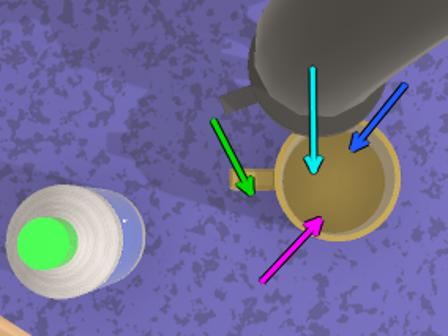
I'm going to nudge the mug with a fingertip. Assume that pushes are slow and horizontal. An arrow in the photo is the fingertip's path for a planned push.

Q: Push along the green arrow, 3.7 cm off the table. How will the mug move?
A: It slides, and turns counterclockwise by about 20° (seen from above).
